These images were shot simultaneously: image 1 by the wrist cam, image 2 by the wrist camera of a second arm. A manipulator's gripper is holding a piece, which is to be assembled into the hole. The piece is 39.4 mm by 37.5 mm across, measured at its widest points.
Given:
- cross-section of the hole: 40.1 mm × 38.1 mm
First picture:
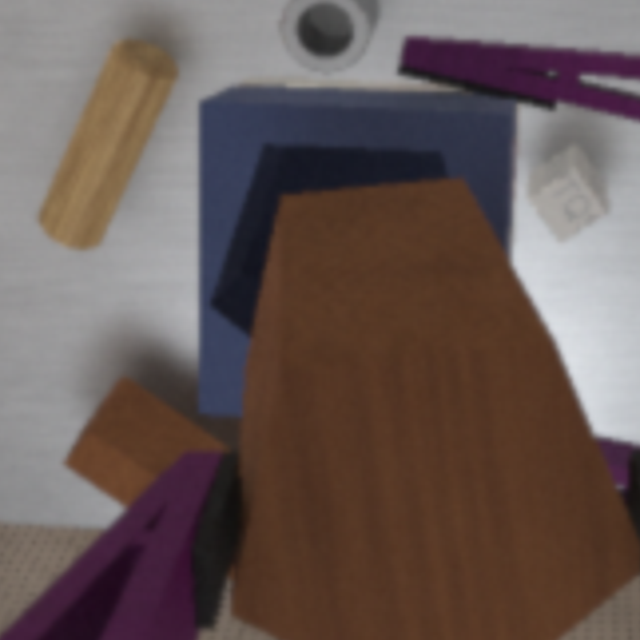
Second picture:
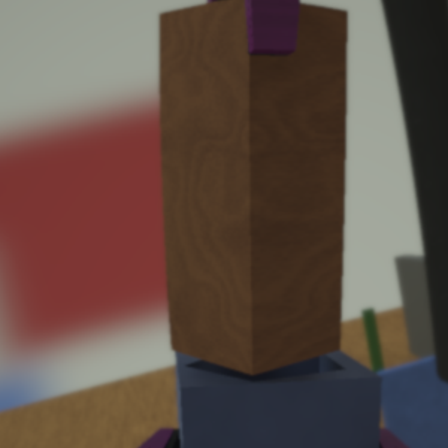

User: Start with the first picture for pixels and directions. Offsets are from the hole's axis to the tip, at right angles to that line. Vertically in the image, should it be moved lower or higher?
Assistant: Higher
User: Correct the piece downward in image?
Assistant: No
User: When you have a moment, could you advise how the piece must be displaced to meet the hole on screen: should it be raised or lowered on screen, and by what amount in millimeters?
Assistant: Raised, 4 mm
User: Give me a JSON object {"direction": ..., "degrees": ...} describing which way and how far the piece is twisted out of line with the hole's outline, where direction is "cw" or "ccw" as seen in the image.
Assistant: {"direction": "ccw", "degrees": 7}
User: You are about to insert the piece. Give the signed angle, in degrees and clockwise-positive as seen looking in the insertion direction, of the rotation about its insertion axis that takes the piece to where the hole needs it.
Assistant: +7°
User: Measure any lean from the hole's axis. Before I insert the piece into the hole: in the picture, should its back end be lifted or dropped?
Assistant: Lifted
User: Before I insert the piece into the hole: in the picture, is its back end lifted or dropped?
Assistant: Dropped
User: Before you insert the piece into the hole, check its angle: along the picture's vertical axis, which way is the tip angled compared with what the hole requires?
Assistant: Up
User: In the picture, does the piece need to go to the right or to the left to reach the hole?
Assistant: It needs to go to the left.
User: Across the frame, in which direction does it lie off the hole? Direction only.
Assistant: right
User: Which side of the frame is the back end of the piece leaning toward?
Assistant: Right
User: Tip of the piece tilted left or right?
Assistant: Left
